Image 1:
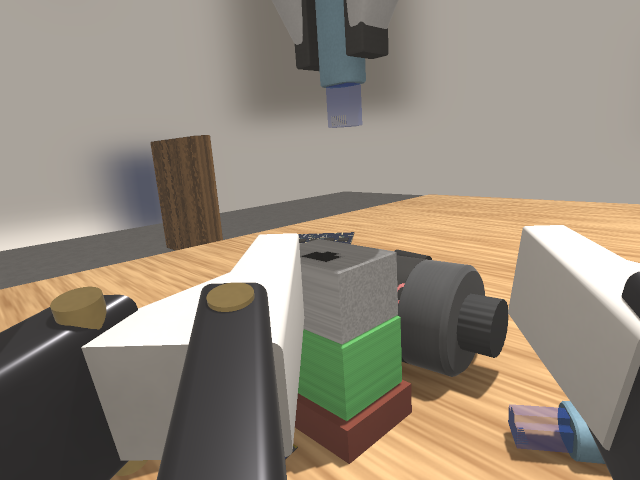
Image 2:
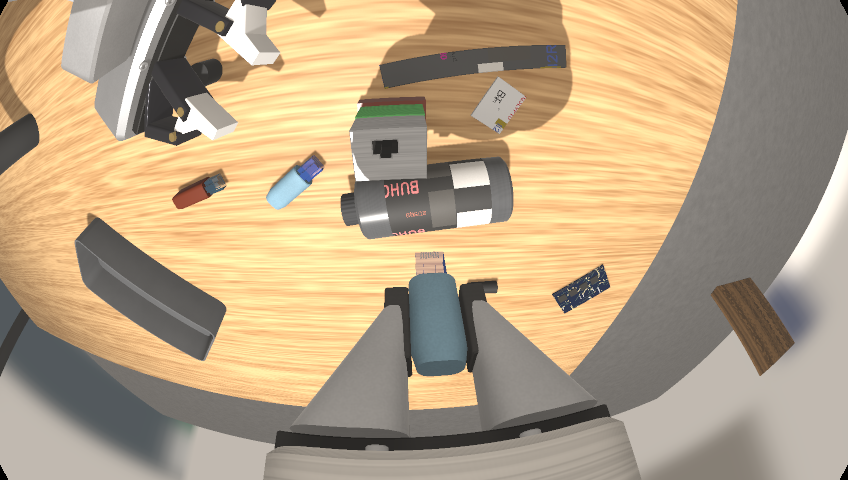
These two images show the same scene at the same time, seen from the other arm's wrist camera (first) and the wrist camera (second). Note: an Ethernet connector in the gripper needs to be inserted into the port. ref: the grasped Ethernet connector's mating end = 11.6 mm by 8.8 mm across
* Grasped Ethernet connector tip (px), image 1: (345, 126)
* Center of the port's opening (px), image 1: (320, 256)
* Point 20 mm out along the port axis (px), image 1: (316, 193)
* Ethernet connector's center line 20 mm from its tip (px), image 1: (342, 70)
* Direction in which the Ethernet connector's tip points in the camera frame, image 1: [0.06, 0.97, 0.22]
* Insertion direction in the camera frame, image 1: [0.07, 0.97, 0.22]
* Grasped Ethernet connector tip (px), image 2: (429, 257)
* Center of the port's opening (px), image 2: (385, 146)
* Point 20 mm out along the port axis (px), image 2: (382, 164)
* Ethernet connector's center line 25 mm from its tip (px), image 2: (434, 304)
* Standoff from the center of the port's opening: 40.6 mm
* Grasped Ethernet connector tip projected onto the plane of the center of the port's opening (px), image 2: (423, 205)
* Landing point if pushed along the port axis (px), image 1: (350, 231)
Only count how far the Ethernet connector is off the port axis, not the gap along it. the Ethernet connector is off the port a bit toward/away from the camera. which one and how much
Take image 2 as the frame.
away, 33.2 mm
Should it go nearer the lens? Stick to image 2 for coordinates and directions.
Yes
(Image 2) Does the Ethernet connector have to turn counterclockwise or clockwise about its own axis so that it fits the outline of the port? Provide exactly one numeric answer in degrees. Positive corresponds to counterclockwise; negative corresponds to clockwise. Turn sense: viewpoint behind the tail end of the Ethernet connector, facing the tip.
0
